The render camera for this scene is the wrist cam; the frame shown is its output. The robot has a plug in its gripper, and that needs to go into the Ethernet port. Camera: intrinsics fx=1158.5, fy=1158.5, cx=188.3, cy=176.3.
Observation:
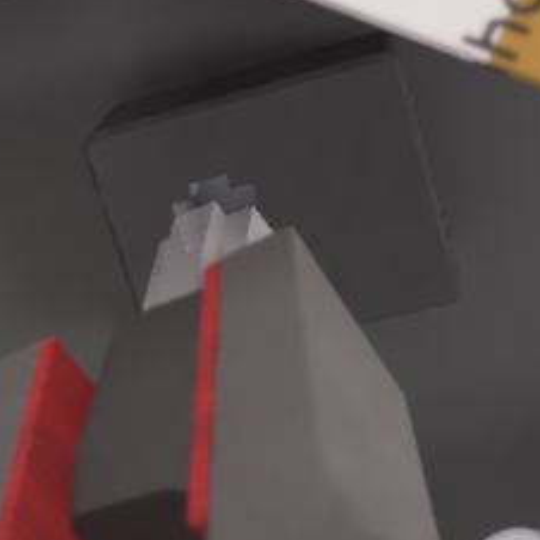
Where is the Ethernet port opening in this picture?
(219, 217)

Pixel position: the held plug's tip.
(222, 244)

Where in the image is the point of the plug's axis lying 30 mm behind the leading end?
(175, 469)

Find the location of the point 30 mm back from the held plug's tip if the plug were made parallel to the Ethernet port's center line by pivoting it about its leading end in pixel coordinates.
(181, 367)

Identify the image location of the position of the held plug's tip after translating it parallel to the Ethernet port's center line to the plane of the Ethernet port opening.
(255, 148)

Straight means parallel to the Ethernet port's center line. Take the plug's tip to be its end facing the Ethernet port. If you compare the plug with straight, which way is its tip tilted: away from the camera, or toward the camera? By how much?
Toward the camera, 20.1 degrees

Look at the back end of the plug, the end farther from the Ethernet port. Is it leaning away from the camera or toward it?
Away

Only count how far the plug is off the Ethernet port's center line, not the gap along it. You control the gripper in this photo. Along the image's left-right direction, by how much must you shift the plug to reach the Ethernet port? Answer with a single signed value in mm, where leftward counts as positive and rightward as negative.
+1.5 mm

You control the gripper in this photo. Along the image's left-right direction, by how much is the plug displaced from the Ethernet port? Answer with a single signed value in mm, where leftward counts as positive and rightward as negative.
-1.5 mm

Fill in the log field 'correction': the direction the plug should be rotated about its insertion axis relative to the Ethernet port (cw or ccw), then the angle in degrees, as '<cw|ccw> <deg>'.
cw 12.4

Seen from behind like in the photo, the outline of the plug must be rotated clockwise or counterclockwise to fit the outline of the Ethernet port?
clockwise

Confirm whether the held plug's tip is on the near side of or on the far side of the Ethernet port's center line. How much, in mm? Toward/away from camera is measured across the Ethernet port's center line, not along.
Near side, 11.3 mm

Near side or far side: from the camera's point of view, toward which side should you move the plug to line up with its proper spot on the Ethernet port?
Far side
